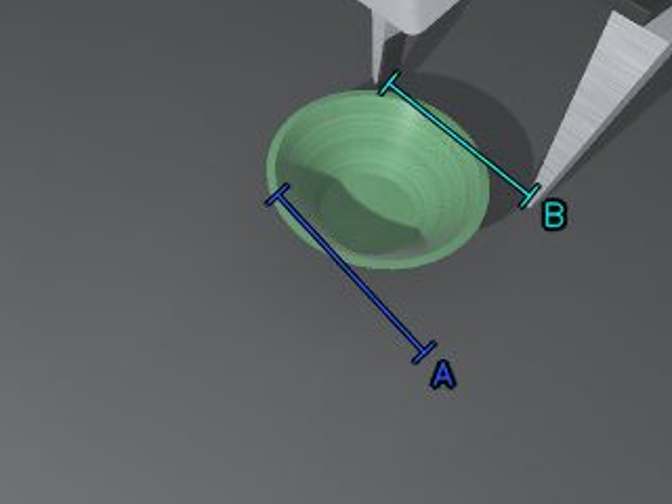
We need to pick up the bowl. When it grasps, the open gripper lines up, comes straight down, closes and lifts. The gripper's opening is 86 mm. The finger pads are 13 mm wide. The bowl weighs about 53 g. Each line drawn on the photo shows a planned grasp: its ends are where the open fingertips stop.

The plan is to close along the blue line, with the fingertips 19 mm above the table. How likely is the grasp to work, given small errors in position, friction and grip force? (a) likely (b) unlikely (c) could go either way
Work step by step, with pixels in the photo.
Open fingertips: (277, 194) and (424, 352)
Way in: a finger hits the bowl at (268, 175).
Answer: b
